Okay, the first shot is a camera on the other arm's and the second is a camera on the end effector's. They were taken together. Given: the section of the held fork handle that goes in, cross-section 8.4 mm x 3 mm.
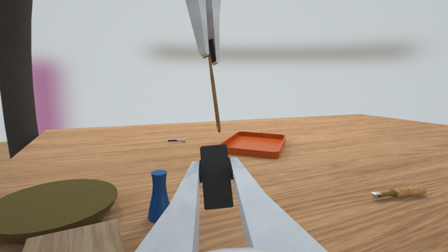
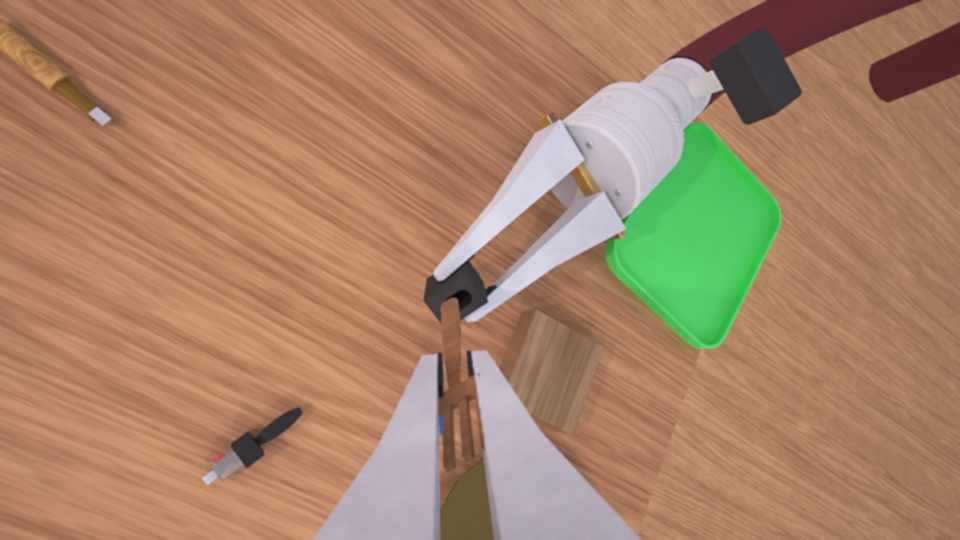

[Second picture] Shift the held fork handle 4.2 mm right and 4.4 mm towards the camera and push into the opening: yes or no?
No. That move goes the wrong way. Turn the held fork handle 4° counterclockwise, as seen from its rear end. Move the held fork handle 4.2 mm right and 4.4 mm away from the camera. Then guide it straight in.

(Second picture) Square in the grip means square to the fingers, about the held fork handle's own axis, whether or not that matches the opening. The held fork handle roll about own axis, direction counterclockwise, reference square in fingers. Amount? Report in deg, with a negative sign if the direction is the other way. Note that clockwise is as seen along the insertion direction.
27
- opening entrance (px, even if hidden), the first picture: (213, 148)
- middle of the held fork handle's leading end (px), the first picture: (219, 131)
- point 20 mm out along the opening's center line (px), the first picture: (210, 123)
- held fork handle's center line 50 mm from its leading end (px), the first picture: (211, 75)
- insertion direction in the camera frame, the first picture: [0.10, 0.94, -0.33]
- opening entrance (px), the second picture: (458, 301)
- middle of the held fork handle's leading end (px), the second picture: (449, 301)
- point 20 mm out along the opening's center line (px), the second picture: (459, 314)
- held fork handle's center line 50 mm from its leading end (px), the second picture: (451, 343)
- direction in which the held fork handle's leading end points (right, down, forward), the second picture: [-0.06, -0.25, 0.97]
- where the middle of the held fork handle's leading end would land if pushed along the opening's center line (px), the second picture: (449, 293)
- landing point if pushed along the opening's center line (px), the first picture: (221, 148)
